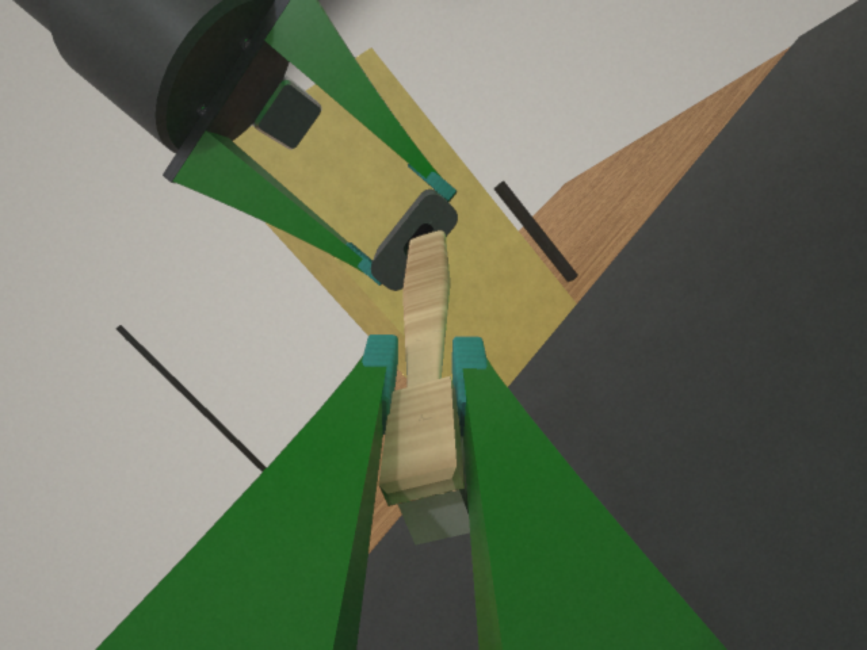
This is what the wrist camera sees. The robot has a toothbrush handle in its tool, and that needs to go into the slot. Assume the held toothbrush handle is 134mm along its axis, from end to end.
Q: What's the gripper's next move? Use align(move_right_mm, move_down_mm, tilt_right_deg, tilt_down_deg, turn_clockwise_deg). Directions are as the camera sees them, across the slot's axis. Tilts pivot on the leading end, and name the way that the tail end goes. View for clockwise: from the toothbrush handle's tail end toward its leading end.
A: align(-2.9, 5.0, 2, -6, -33)

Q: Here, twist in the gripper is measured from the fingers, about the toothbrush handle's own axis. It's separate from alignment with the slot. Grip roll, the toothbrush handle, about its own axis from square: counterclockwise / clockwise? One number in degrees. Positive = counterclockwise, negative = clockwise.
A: 18.7

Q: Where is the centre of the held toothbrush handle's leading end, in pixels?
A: [427, 237]

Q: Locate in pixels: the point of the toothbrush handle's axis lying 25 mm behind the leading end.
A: [427, 257]

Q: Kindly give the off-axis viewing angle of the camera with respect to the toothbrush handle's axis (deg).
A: 14.5

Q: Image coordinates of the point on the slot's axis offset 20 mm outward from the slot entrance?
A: [419, 248]

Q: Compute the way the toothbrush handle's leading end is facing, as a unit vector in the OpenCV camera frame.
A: [0.01, -0.42, 0.91]

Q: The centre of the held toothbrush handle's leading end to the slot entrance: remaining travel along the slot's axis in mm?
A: Unclear from nearly end-on: probably 13 to 36 mm. A look from the side would settle it.

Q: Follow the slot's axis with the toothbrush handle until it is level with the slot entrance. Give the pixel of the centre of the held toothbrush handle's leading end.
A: [425, 228]
